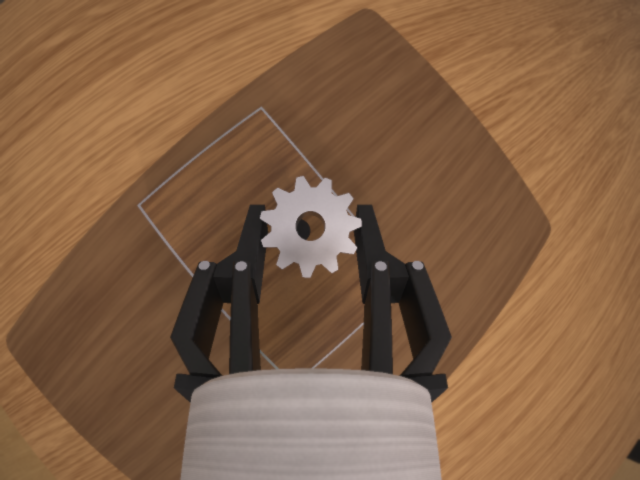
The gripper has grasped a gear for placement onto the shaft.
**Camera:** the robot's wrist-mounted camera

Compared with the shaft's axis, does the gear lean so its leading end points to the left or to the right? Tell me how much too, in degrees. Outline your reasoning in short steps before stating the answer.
Leading end at x=310, y=228
10 mm back along its center line: x=310, y=227
If it were straight, that would be at x=314, y=227
The difference has a component of 3.7 px to the left
At about 2.19 px/mm, that's 3.7 / 2.19 = 1.7 mm
Its rear end leans asin(1.7 / 10) = 10° that way, so its leading end points to the right
Final answer: right, 10°
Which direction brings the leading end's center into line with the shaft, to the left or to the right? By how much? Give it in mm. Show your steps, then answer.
Leading end at x=310, y=228, shaft at x=298, y=230
Gap along the axis ≈ 9.8 mm
Pushed straight on, it lands at x=307, y=230
Its miss has a component of 8.7 px to the right
Scale that way ≈ 1.95 px/mm
Offset = 8.7 / 1.95 = 4.5 mm
Final answer: left, 4.5 mm
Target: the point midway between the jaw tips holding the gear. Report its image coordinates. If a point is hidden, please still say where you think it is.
x=311, y=218
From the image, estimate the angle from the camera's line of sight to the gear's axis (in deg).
4°
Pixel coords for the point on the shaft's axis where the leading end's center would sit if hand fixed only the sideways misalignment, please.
x=301, y=229
